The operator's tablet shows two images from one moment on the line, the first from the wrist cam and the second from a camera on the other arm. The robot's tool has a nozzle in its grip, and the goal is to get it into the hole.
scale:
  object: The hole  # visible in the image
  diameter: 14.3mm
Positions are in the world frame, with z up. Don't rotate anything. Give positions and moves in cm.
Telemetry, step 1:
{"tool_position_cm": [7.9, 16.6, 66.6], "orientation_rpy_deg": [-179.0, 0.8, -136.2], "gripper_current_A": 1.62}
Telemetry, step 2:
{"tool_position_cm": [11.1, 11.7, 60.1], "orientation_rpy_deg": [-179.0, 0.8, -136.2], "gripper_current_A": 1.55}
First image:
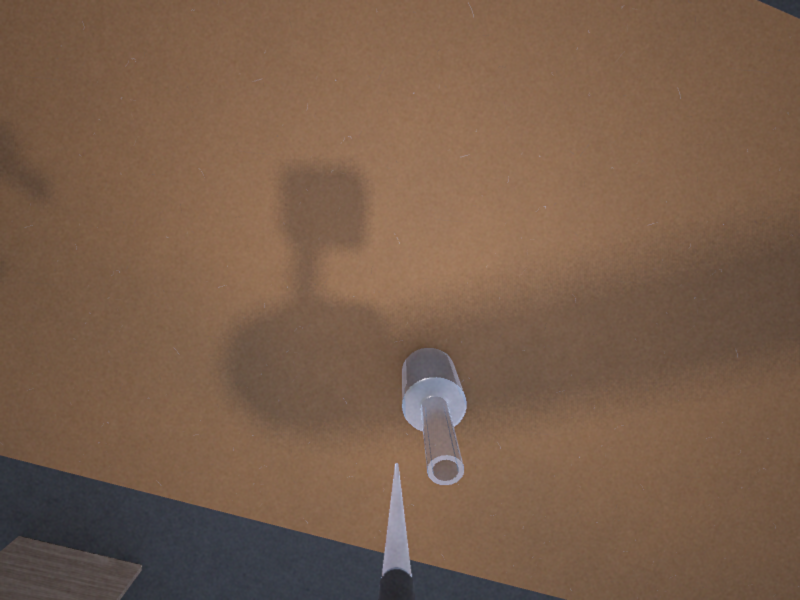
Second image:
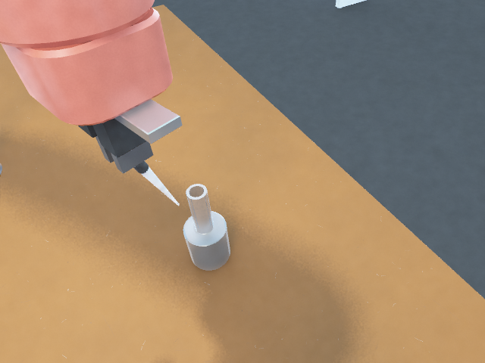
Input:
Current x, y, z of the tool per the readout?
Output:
[11.1, 11.7, 60.1]
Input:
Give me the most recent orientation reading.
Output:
[-179.0, 0.8, -136.2]
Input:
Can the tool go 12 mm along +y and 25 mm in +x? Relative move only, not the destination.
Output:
[2.5, 1.2, 0.0]
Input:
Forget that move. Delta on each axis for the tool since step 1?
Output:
[3.2, -4.9, -6.5]
